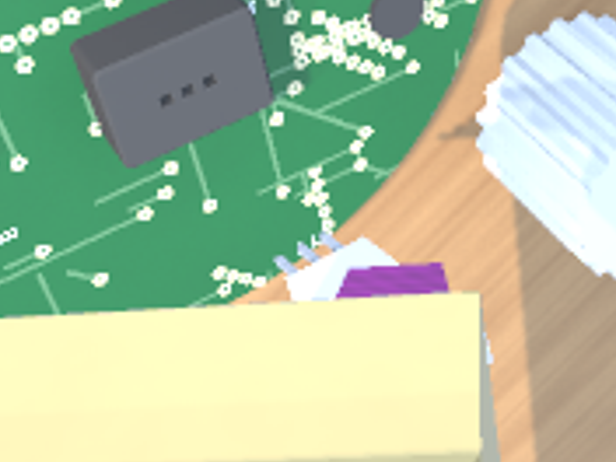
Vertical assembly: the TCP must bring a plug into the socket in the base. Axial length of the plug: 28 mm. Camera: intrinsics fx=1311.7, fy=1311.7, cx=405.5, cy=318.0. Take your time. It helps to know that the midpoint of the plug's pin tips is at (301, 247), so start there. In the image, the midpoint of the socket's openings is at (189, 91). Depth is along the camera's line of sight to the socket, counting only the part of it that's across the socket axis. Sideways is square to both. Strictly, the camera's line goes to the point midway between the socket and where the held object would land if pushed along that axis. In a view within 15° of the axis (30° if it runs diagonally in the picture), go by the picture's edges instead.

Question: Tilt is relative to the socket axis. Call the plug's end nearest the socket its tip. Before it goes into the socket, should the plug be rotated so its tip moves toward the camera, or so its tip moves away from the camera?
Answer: It should be rotated so its tip moves toward the camera.

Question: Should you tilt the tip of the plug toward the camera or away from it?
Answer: toward

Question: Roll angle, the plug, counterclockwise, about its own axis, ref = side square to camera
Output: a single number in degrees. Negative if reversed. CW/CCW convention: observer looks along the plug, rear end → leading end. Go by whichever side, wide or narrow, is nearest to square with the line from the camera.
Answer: -26

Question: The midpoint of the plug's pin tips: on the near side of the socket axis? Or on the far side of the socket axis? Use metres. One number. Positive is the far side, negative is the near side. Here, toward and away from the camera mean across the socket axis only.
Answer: +0.006

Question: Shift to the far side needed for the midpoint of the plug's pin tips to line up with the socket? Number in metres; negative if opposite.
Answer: -0.006

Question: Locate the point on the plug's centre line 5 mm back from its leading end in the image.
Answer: (324, 267)

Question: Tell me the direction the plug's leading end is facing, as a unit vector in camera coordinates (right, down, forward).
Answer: [-0.50, -0.41, 0.76]

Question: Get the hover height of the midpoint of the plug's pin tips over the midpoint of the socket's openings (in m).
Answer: 0.023 m

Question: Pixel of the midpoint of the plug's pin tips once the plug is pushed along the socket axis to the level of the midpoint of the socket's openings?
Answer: (207, 130)

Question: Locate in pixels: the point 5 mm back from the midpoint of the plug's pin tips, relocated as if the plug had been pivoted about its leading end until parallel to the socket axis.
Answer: (324, 277)

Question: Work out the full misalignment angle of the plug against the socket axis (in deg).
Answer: 13°
